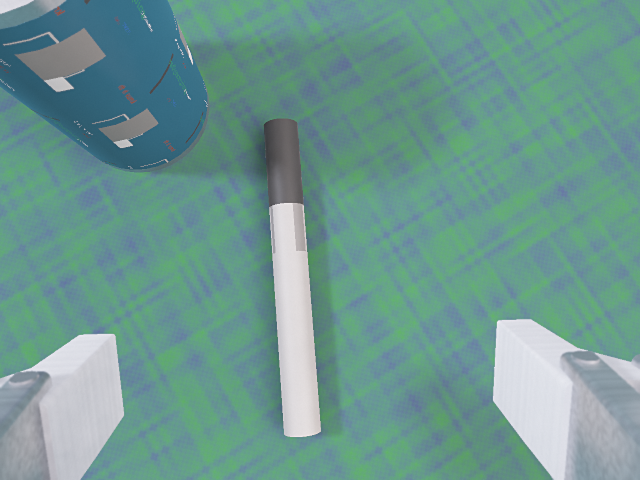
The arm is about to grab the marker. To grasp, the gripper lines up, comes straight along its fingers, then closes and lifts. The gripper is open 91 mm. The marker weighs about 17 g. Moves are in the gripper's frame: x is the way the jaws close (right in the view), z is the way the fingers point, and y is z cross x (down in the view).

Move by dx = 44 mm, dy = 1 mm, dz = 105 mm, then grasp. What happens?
A finger hits the marker on the way in.
